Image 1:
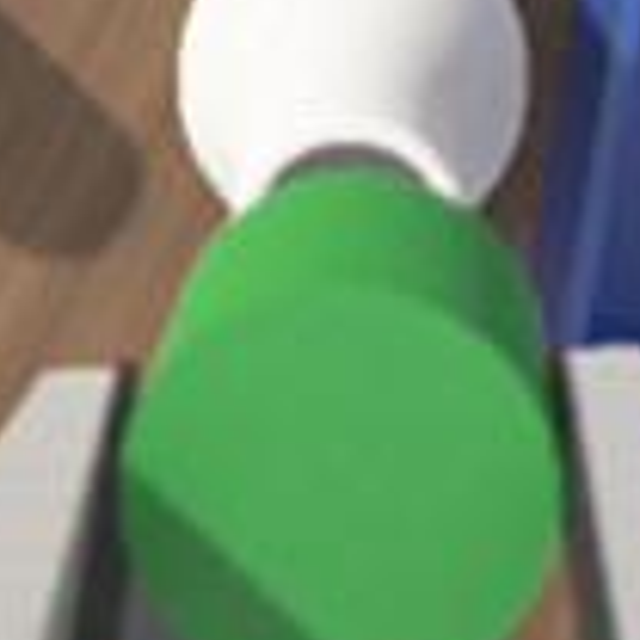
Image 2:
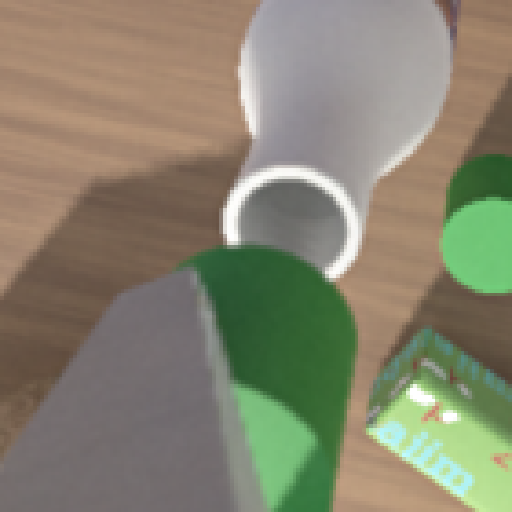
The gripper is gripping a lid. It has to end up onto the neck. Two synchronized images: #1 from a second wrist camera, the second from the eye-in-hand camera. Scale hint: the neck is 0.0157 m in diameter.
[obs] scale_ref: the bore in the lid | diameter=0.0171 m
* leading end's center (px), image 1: (357, 347)
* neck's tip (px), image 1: (349, 235)
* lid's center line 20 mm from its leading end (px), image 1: (340, 481)
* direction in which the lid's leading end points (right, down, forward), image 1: [0.05, -0.19, 0.98]
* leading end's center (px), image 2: (253, 333)
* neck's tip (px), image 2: (292, 228)
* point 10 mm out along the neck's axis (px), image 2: (277, 271)
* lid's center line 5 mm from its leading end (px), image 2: (245, 363)
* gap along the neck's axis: 24 mm
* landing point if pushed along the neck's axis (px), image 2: (290, 223)
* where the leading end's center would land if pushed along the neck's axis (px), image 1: (358, 235)

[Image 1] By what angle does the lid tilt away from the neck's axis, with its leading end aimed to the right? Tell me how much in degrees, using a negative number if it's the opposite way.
2

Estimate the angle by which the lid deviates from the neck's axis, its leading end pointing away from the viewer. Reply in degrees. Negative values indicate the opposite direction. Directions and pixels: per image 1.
0

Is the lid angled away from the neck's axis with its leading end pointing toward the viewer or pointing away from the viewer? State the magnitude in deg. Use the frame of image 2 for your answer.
toward, 2 deg

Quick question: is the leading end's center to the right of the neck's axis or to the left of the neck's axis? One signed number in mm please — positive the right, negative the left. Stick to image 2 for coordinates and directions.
0
